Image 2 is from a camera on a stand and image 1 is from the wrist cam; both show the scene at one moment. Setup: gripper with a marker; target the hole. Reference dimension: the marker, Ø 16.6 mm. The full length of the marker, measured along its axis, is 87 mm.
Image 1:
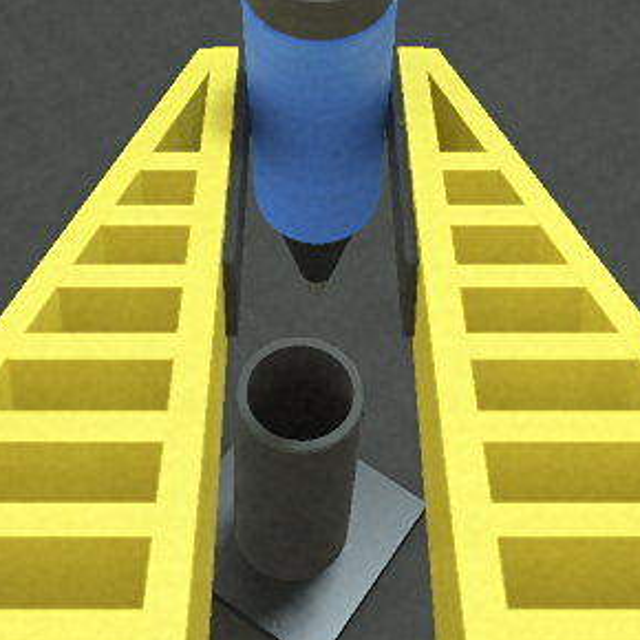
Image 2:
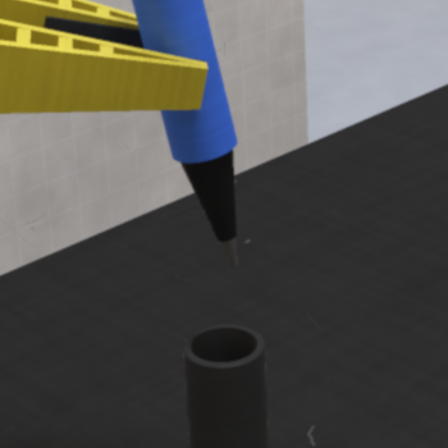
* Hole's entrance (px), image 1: x=300, y=391
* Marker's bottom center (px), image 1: x=316, y=291
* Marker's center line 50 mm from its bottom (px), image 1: x=318, y=120
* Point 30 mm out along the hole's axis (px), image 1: x=307, y=286
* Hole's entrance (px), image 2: x=223, y=344
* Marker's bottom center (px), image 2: x=234, y=265
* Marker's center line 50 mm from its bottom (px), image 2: x=189, y=85
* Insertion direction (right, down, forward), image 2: [0.05, 0.93, 0.36]
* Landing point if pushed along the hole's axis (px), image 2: x=238, y=346
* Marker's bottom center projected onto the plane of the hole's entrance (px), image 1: x=310, y=372
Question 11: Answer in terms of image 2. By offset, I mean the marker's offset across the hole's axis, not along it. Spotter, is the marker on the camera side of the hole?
Yes
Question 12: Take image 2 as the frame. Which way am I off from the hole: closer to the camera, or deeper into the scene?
Closer to the camera.
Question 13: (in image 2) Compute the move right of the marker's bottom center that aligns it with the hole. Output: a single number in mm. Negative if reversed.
-3.8
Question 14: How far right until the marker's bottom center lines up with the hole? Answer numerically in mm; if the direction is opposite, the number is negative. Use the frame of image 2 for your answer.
-3.8
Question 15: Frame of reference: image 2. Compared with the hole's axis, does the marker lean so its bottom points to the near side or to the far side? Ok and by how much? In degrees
Near side, 2°
